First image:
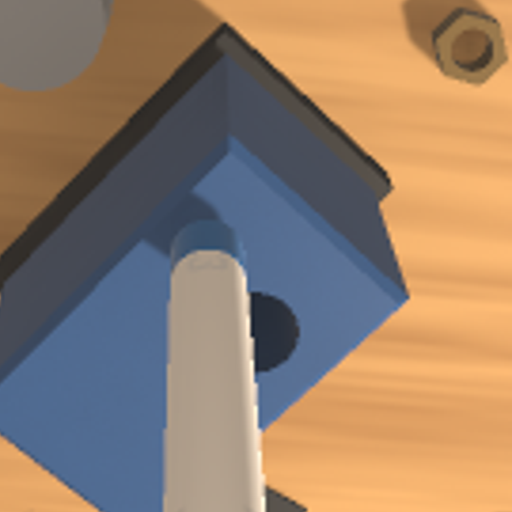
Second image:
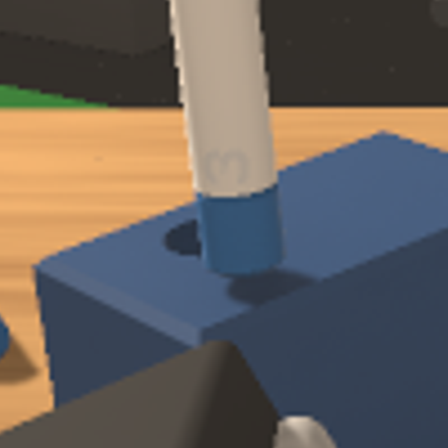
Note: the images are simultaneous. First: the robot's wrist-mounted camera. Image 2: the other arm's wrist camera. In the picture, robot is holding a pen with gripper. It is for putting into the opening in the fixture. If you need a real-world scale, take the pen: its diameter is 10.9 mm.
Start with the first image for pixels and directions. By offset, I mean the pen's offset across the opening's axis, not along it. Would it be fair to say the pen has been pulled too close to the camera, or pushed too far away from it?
pulled

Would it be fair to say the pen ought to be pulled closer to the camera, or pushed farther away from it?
pushed

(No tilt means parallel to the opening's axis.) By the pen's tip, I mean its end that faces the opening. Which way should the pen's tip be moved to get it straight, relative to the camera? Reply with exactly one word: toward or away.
away

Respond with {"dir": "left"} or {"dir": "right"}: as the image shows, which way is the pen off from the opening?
{"dir": "left"}
